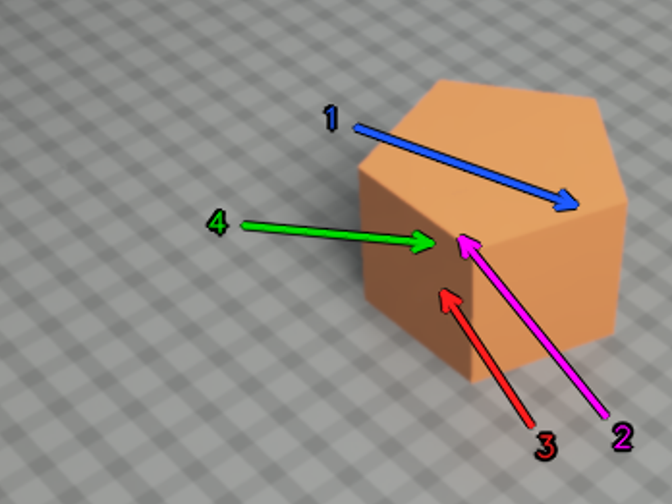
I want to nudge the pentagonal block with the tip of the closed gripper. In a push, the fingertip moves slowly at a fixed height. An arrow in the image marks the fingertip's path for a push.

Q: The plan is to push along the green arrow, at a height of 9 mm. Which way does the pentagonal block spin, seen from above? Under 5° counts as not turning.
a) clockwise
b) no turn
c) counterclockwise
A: b
